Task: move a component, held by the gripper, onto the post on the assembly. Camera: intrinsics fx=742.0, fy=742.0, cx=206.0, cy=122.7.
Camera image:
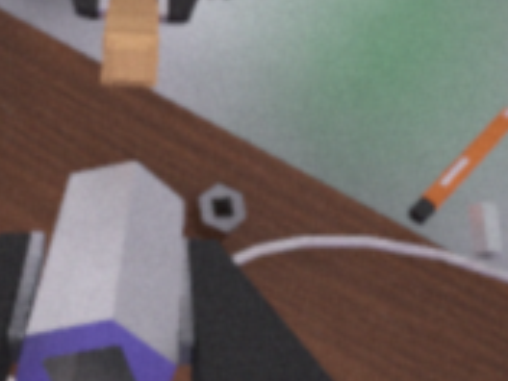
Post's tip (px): x=129, y=64
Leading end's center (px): x=120, y=212
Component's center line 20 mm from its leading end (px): x=106, y=300
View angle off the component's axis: 37°
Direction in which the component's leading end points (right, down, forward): [0.00, -0.49, 0.87]
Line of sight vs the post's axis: 21°
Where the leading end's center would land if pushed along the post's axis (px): x=123, y=165
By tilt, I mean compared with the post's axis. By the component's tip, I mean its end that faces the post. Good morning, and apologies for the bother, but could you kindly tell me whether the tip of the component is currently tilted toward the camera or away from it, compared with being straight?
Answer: Toward
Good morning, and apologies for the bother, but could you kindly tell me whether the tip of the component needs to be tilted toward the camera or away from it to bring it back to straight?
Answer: Away
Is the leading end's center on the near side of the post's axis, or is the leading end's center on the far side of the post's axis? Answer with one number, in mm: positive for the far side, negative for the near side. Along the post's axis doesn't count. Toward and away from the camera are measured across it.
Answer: 19
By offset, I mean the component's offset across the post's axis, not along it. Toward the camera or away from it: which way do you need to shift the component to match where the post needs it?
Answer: Toward
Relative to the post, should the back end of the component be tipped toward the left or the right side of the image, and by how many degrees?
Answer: Toward the right side, 3 degrees
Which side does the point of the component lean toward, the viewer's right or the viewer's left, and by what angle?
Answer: The viewer's right, 3°
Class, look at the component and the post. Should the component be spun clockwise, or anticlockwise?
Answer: clockwise
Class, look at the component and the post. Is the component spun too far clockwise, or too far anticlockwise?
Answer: anticlockwise
